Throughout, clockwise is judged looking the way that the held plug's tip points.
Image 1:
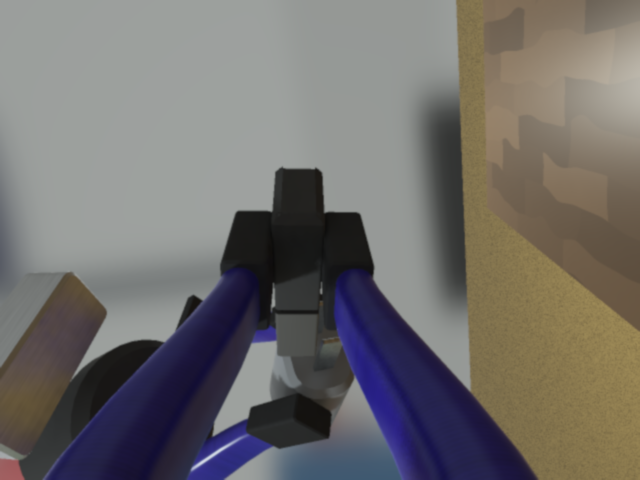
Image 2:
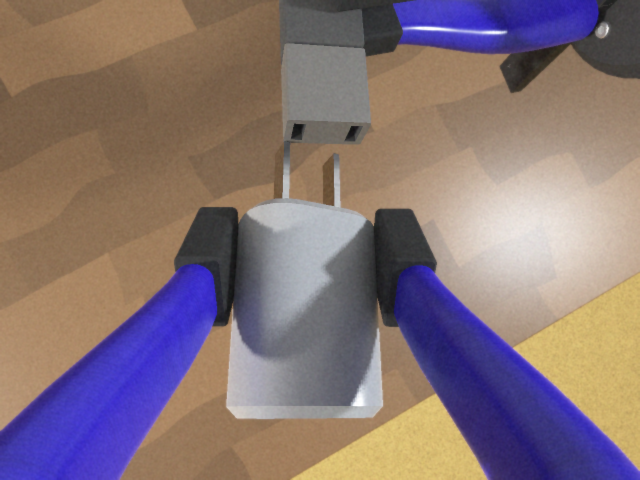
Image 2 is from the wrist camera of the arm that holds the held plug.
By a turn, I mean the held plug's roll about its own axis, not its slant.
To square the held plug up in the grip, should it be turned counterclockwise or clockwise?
Counterclockwise
